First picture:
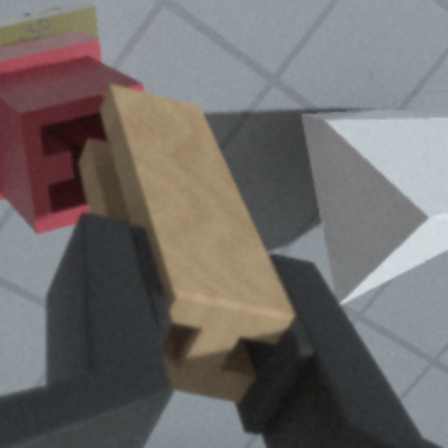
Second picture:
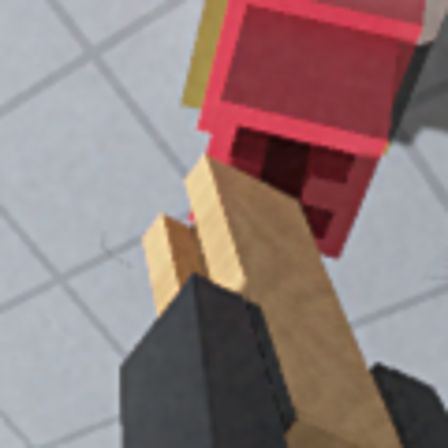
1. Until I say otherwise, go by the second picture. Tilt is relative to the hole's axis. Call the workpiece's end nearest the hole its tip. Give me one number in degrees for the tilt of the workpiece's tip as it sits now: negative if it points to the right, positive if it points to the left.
+16°

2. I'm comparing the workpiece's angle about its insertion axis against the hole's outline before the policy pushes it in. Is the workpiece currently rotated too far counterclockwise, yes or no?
No.

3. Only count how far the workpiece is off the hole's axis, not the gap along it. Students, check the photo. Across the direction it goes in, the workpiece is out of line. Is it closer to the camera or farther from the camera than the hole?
Farther

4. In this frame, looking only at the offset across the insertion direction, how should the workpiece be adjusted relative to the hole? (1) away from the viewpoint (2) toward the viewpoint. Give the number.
2

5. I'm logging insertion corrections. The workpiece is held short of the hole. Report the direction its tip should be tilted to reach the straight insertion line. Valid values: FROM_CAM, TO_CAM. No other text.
TO_CAM

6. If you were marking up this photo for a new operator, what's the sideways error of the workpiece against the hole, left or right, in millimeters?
Left, 5 mm

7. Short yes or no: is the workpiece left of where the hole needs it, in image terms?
Yes
